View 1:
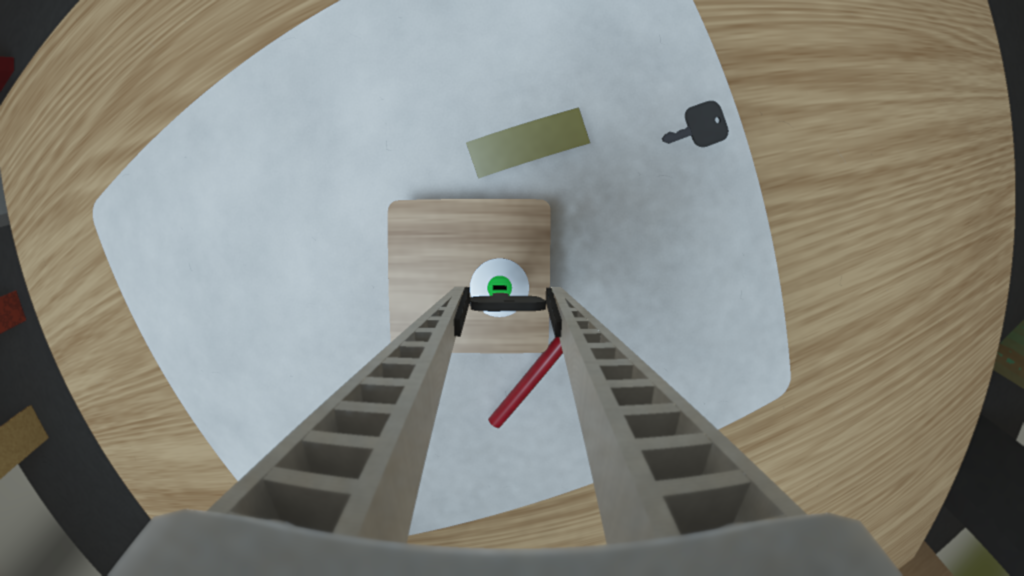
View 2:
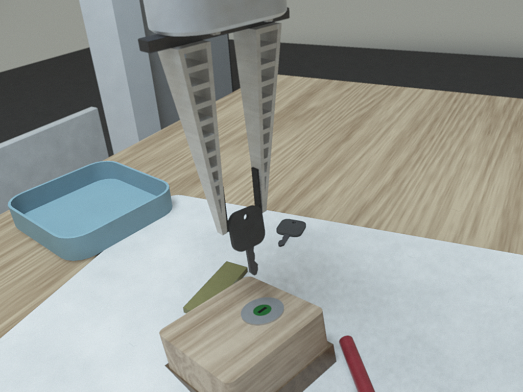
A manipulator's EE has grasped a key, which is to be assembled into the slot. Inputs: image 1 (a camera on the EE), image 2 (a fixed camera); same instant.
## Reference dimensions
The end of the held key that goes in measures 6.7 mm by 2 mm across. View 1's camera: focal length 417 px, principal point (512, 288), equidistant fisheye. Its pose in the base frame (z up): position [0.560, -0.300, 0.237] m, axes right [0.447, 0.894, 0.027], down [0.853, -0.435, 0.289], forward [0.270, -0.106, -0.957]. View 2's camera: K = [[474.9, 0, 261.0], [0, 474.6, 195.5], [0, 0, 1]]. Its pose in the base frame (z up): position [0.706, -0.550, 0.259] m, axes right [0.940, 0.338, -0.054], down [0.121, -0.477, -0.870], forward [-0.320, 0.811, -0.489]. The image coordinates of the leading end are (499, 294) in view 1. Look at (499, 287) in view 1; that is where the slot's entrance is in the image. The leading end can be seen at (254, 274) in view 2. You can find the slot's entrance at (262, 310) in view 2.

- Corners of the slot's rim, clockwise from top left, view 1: (492, 285), (507, 285), (507, 290), (492, 290)
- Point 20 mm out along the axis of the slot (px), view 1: (499, 292)
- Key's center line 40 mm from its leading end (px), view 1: (508, 305)
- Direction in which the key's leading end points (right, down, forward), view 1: [-0.11, -0.07, 0.99]
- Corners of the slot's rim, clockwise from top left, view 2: (256, 312), (264, 306), (267, 307), (259, 313)
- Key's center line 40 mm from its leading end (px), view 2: (245, 217)
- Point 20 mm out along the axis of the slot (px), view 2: (256, 284)
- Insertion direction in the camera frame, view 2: [0.17, 0.91, 0.36]
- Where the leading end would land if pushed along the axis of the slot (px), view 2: (262, 309)
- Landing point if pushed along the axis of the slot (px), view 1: (499, 287)

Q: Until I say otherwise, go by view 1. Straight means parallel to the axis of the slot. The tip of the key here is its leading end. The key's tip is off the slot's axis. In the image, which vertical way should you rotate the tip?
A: Up

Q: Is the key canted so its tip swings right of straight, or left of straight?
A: Left

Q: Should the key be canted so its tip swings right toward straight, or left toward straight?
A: Right

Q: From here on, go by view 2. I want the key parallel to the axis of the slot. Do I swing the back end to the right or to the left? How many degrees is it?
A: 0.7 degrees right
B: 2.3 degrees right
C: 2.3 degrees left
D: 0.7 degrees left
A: C
